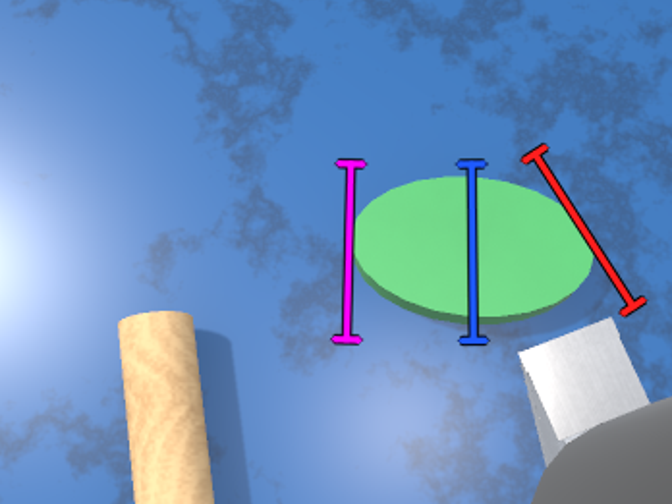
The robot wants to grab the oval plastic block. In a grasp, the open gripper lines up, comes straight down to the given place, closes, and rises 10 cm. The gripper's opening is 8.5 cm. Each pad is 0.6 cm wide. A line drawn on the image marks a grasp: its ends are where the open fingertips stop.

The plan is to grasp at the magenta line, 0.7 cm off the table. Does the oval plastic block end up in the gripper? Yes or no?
No
